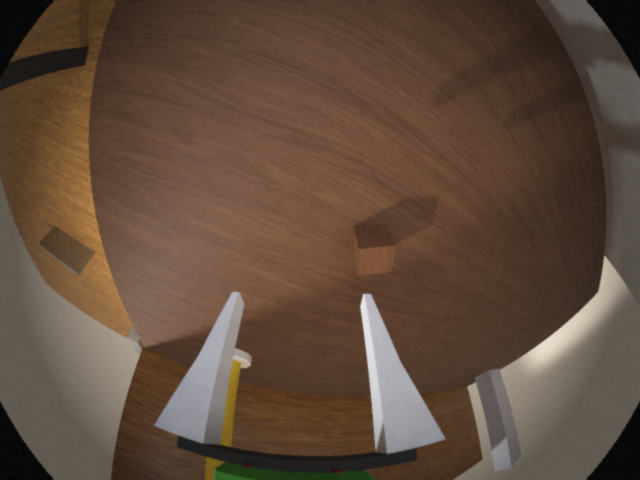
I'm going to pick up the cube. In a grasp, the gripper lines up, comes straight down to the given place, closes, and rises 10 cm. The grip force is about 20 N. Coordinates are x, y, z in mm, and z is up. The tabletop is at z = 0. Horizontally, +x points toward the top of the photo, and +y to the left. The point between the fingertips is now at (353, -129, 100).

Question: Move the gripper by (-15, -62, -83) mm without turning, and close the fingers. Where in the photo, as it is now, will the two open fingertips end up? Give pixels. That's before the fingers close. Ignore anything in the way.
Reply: (333, 234) and (409, 235)

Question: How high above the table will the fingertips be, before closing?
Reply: 18 mm

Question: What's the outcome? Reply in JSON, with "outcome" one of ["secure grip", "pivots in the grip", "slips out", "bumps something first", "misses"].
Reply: {"outcome": "secure grip"}

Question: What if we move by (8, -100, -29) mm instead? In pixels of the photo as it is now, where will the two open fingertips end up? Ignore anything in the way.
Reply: (394, 256) and (476, 254)

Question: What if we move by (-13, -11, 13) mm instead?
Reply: (258, 327) and (378, 327)

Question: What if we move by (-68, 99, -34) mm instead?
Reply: (180, 303) and (243, 310)

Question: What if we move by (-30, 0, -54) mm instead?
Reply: (264, 268) and (348, 268)

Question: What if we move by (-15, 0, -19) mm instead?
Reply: (252, 288) and (355, 289)

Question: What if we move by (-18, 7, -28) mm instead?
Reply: (246, 282) and (343, 284)

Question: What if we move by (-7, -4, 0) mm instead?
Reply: (250, 304) and (366, 305)

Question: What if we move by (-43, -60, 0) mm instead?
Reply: (335, 331) and (426, 324)
